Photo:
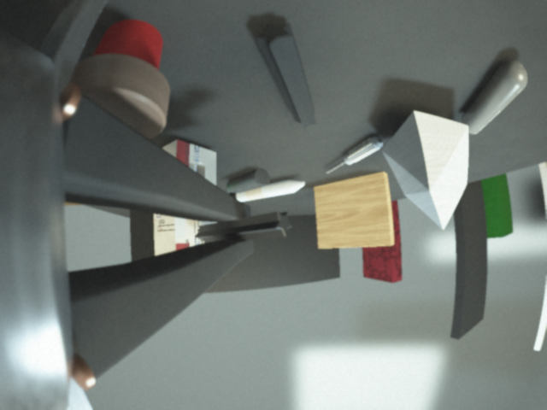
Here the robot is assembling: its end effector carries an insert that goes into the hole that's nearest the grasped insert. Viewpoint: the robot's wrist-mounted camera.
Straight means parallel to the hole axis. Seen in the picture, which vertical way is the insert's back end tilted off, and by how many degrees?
Up, 2°
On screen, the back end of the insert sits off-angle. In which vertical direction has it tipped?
Up
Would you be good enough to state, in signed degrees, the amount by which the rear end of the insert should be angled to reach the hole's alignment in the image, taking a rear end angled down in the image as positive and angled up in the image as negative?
+2°
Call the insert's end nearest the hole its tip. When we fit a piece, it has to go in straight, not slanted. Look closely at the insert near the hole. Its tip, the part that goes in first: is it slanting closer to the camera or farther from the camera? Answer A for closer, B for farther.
B
